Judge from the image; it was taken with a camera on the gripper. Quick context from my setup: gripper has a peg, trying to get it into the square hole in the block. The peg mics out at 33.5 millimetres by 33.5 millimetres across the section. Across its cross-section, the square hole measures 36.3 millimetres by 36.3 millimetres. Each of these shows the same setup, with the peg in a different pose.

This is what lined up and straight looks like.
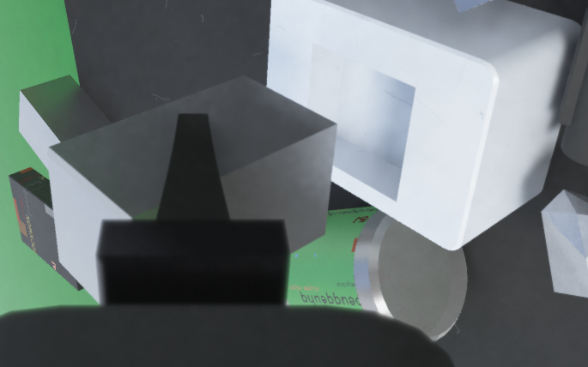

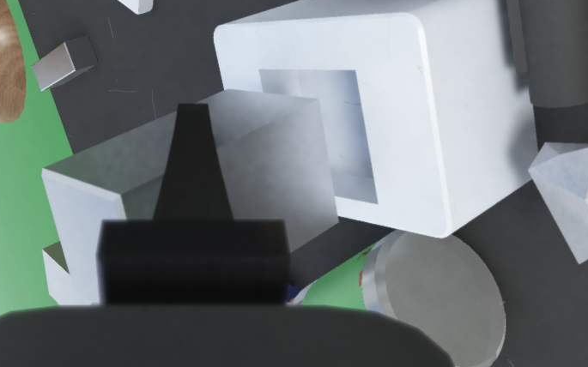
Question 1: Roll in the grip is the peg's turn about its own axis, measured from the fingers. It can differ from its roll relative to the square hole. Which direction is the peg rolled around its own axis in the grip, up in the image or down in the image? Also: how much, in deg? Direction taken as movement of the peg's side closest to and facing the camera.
up, 17°
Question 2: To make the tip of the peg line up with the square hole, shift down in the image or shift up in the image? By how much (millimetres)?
up, 1 mm
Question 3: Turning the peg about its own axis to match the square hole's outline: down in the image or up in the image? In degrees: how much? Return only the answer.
up, 3°
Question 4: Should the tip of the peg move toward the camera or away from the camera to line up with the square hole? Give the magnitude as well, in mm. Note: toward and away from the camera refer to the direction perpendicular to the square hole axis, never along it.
toward, 2 mm
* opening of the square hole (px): [315, 133]
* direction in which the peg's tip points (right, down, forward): [0.76, -0.33, 0.56]
